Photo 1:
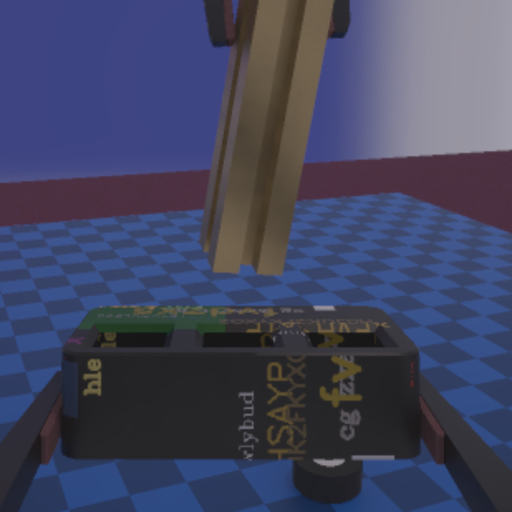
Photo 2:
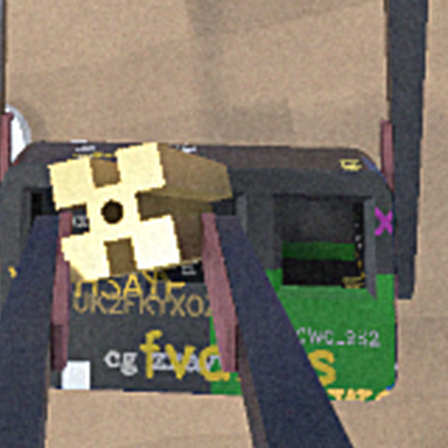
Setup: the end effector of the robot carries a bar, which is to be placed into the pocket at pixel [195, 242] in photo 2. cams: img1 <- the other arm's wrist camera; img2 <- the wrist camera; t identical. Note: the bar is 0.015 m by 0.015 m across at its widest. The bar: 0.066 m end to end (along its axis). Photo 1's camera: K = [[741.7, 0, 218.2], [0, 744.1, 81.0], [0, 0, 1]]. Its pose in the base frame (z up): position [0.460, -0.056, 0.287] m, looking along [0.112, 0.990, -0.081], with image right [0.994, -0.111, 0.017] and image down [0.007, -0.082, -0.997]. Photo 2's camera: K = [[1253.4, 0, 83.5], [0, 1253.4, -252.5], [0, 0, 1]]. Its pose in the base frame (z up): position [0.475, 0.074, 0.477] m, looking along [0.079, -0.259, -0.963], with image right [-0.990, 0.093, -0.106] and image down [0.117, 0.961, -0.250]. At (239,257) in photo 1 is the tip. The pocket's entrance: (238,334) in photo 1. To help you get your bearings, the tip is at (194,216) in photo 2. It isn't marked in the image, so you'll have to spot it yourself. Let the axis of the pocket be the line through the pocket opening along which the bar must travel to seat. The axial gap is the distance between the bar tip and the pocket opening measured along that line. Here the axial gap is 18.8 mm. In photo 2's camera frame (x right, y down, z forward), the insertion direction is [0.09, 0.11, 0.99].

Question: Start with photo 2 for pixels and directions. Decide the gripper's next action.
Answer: Tilt the bar's rear end 9.1 degrees right and 14.5 degrees down in the image, pivoting on its tip. Roll it 13.6 degrees clockwise, as seen from its rear end. Move the bar 1.0 cm down in the image. Then guide it straight in.
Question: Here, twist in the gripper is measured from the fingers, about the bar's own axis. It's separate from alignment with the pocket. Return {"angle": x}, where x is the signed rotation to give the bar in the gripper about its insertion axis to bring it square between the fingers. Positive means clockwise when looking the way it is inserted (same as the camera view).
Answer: {"angle": 11.1}
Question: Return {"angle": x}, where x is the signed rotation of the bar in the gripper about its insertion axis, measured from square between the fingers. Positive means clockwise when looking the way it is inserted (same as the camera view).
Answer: {"angle": -11.1}
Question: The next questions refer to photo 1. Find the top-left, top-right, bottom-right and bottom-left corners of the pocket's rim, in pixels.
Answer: (203,325), (270,325), (275,344), (201,344)
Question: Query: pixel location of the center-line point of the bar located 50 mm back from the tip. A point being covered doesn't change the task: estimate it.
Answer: (279,29)
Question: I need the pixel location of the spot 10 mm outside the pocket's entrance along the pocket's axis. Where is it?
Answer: (237,289)
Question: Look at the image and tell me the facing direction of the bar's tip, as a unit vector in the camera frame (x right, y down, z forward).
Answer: [-0.16, 0.97, 0.19]
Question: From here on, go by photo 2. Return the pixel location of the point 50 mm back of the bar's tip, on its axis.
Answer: (137,213)
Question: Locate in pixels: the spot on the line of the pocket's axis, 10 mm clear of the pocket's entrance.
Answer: (195,258)
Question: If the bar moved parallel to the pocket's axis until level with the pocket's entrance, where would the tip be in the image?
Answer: (195,191)
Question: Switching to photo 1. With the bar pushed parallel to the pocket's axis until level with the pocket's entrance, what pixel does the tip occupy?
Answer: (239,346)
